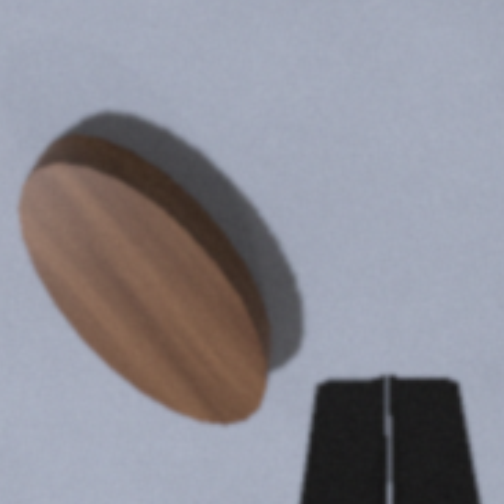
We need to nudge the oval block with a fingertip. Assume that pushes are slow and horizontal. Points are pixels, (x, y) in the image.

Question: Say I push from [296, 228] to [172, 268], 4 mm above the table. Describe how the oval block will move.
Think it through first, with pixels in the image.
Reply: In the image, it goes mostly left.
The center of mass is at [152, 284]. Projected to the push's height, it's at [155, 274].
The push's line passes through the center of mass.
Pushing left, through the center of mass, slides it with almost no turn.
Answer: It slides along with almost no turn.
